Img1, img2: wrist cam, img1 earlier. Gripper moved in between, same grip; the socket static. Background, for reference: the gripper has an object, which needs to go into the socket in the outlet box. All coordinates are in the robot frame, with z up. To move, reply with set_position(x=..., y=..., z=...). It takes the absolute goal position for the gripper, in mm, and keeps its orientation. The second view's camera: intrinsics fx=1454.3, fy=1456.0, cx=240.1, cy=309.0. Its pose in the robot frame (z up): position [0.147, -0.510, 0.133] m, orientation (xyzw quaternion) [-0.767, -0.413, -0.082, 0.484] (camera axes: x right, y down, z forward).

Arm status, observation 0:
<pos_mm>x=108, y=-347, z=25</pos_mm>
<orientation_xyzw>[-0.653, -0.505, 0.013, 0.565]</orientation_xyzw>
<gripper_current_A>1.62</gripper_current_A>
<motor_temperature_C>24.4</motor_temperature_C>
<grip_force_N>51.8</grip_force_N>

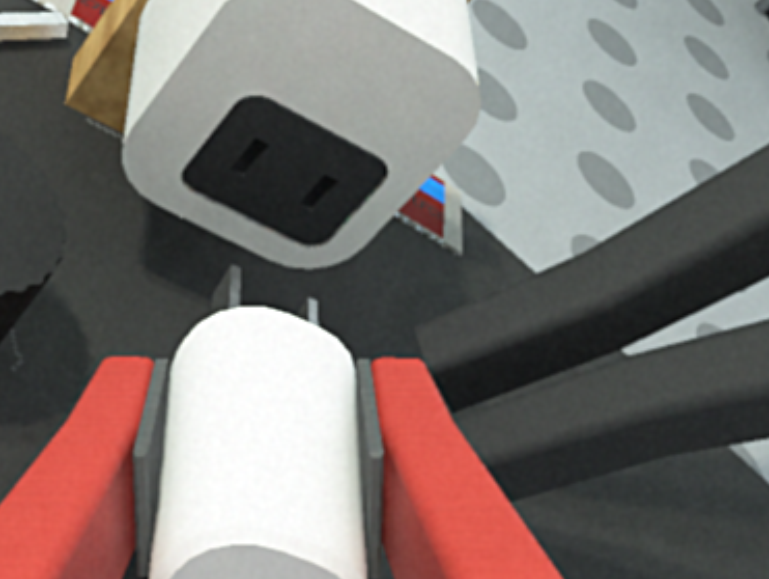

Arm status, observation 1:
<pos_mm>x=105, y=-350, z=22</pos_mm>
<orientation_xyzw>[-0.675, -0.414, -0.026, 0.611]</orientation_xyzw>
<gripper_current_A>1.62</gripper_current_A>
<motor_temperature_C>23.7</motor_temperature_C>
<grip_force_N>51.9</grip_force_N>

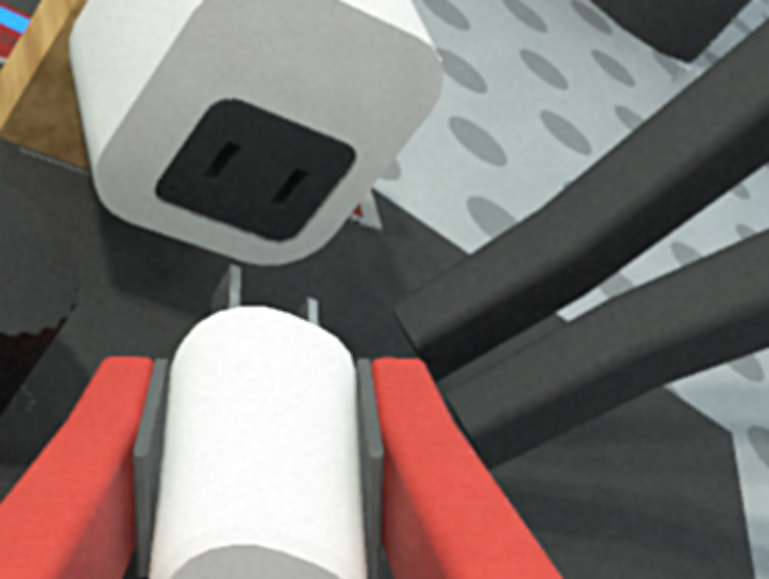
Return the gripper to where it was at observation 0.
set_position(x=108, y=-347, z=25)
